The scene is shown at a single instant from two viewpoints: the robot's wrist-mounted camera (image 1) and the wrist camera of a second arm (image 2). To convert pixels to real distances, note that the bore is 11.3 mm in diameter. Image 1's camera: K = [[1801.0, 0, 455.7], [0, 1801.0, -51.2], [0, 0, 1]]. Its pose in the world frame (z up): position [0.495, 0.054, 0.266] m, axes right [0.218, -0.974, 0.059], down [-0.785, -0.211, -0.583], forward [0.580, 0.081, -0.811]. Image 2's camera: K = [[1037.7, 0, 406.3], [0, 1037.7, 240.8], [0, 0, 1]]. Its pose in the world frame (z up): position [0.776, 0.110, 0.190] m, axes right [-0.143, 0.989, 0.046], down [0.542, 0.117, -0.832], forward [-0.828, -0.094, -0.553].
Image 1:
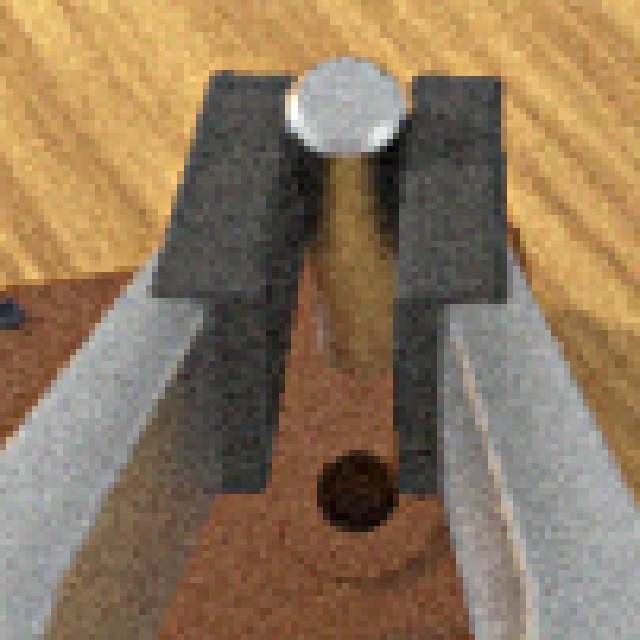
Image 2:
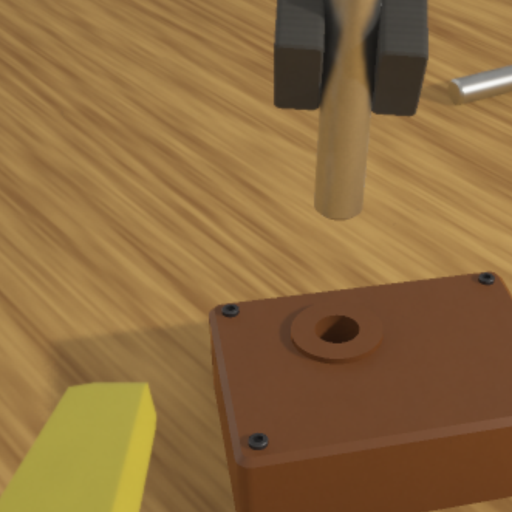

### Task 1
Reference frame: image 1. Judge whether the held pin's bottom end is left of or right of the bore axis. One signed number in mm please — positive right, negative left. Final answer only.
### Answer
0.2

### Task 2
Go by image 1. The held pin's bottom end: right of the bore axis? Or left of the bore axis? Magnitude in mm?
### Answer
right, 0.2 mm

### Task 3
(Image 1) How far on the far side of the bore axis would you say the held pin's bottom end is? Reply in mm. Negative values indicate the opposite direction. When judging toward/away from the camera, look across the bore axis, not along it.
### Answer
5.3

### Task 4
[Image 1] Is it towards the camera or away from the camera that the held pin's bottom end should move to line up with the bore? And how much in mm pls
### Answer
towards, 5.3 mm

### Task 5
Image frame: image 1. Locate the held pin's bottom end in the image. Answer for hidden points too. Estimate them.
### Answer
(365, 338)

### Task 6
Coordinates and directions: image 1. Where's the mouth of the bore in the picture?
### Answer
(357, 492)

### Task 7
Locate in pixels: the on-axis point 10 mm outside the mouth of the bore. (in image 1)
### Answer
(358, 466)

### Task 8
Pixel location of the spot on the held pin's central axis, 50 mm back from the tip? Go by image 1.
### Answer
(347, 125)

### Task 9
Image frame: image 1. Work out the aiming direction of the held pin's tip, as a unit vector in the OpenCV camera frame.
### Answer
[-0.01, 0.58, 0.81]

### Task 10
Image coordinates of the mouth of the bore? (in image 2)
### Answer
(337, 328)

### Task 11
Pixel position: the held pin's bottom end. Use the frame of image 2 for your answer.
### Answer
(338, 209)

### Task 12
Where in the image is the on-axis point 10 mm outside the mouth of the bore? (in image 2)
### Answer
(337, 296)

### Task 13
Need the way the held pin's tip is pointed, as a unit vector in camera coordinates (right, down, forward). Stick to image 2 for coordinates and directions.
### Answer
[-0.10, 0.83, 0.55]

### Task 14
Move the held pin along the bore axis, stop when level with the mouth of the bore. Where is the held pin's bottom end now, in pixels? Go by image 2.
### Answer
(336, 342)

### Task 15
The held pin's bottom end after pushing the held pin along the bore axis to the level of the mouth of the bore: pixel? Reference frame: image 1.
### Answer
(360, 453)
